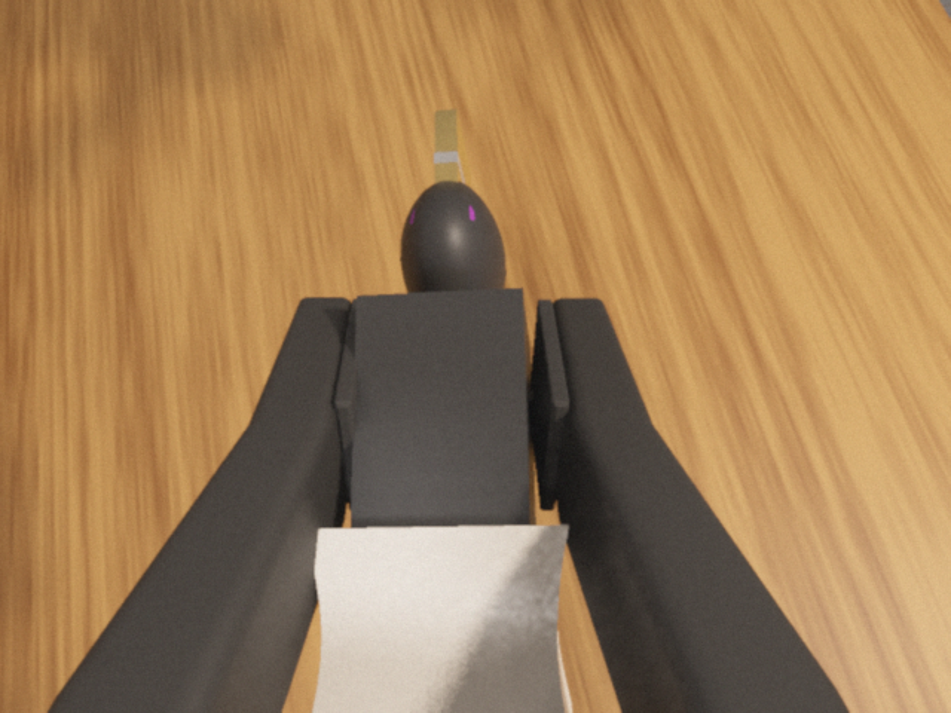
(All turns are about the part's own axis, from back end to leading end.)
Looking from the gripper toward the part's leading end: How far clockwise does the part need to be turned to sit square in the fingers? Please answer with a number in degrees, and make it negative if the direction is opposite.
+8
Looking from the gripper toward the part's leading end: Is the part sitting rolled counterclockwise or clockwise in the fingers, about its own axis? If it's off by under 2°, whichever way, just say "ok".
Counterclockwise
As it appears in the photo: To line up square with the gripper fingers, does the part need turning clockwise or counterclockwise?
Clockwise
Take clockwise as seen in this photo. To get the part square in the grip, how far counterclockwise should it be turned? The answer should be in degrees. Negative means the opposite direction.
-8
